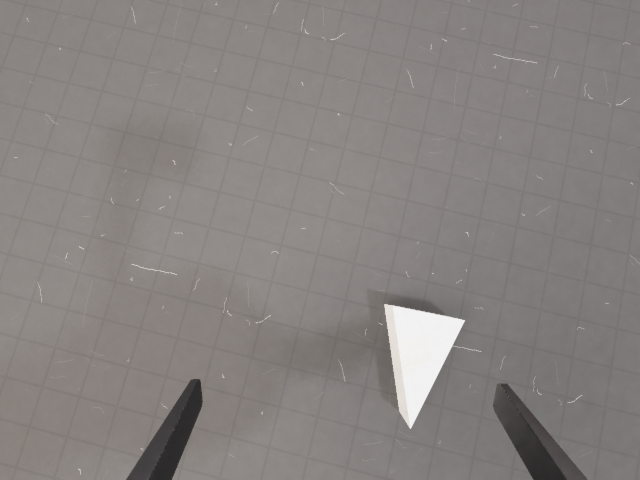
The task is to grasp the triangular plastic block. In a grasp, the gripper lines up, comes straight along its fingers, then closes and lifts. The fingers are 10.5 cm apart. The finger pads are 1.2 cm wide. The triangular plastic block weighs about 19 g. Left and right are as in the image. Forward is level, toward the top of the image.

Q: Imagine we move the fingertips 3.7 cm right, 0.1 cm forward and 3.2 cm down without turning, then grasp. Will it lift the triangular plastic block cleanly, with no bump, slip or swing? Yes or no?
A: No

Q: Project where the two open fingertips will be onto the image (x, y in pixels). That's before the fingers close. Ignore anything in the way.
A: (307, 369) and (545, 372)

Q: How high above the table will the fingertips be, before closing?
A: 2.8 cm

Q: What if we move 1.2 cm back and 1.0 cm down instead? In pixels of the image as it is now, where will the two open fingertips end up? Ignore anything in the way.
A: (208, 415) and (484, 419)

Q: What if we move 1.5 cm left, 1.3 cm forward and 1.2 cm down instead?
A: (175, 347) and (441, 351)

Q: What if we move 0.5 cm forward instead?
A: (202, 375) and (494, 379)

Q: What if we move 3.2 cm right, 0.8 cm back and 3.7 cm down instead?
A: (298, 387) and (529, 390)

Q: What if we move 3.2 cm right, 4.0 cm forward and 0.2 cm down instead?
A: (293, 278) and (572, 282)

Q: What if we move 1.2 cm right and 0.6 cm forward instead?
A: (235, 373) and (527, 377)
